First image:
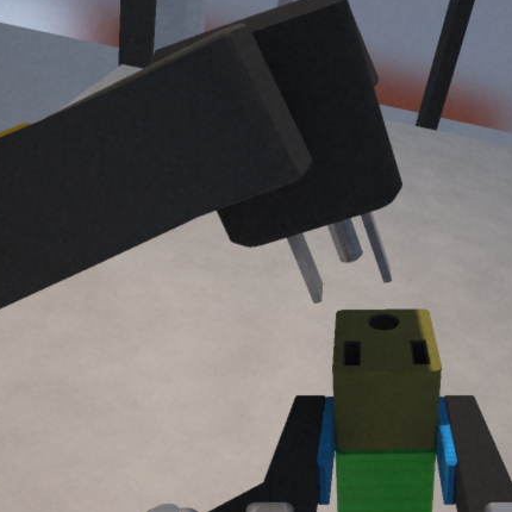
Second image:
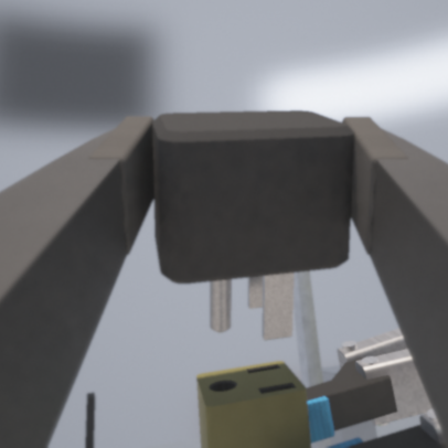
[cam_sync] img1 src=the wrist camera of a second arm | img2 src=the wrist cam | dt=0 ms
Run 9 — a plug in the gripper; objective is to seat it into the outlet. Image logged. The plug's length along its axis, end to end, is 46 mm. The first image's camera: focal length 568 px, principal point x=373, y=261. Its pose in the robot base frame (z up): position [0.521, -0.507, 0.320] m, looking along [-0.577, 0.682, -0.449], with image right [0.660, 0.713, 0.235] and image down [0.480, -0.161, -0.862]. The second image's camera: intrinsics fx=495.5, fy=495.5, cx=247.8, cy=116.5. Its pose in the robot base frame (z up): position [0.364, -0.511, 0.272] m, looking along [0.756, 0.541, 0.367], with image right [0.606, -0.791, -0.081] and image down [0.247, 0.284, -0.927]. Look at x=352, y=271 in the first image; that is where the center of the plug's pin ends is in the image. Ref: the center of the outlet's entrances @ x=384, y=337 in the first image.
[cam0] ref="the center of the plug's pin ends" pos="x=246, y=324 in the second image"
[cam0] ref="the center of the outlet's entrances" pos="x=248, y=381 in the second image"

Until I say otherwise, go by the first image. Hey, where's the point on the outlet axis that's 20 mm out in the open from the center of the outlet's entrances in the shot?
x=386, y=243
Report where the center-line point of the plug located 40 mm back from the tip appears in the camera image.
x=272, y=54
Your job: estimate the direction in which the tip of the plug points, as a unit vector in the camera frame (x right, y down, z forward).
[0.29, 0.85, 0.44]
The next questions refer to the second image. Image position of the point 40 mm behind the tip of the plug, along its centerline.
x=248, y=147
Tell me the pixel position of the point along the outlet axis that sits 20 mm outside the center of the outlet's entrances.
x=241, y=291
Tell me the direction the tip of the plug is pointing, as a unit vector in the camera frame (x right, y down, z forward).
[-0.01, 0.99, 0.15]
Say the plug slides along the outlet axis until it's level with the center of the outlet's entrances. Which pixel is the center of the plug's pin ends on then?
x=251, y=392
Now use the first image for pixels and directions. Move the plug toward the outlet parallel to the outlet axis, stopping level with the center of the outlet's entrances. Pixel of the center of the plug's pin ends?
x=353, y=336
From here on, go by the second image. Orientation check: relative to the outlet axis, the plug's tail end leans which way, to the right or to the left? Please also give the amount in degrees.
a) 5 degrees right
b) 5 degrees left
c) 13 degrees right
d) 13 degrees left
a
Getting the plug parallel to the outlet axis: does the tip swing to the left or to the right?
right
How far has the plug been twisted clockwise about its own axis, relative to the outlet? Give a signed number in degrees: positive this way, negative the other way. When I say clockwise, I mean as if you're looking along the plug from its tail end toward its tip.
-1
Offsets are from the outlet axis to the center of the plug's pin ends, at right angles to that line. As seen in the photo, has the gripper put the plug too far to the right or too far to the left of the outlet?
It has put it too far to the right.
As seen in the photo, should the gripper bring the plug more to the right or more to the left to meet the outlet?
It should bring it more to the left.
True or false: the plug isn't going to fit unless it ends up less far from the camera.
False
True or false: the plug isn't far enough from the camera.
True
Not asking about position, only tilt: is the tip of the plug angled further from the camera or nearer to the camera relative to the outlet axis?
further
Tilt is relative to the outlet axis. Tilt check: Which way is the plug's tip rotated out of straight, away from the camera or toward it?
The tip is rotated 17° away from the camera.
